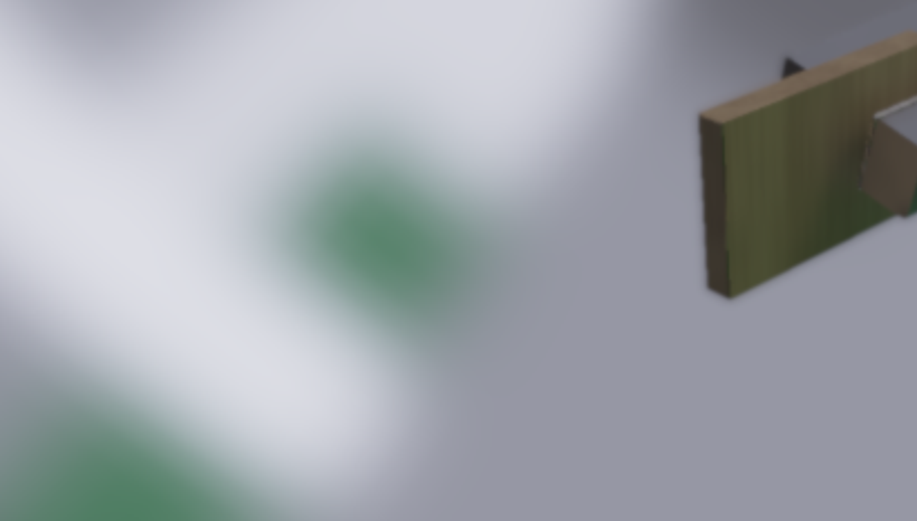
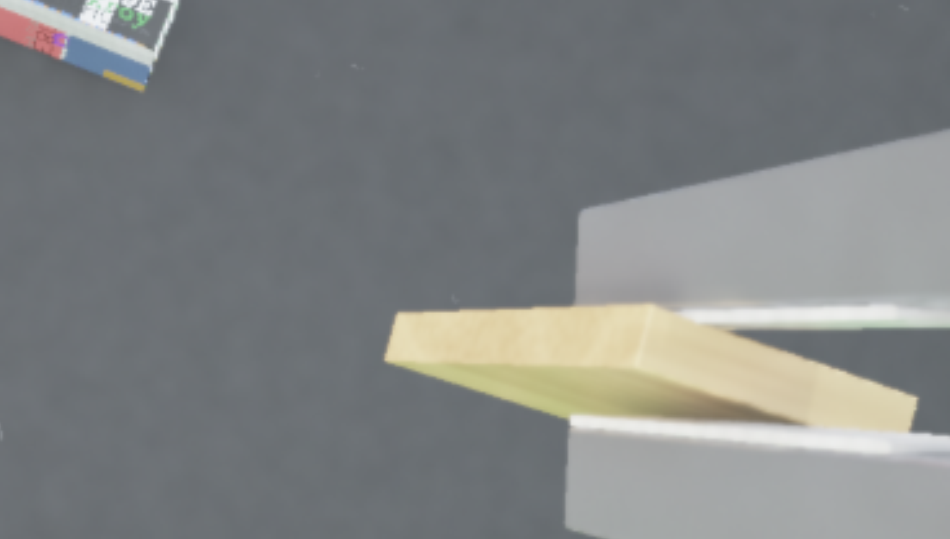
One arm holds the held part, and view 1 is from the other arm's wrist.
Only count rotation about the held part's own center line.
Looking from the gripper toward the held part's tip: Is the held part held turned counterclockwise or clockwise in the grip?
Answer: Clockwise

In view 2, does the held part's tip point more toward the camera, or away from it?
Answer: Away

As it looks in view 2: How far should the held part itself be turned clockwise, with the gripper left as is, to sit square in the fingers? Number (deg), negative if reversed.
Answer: -14.3

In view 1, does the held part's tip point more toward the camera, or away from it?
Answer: Toward
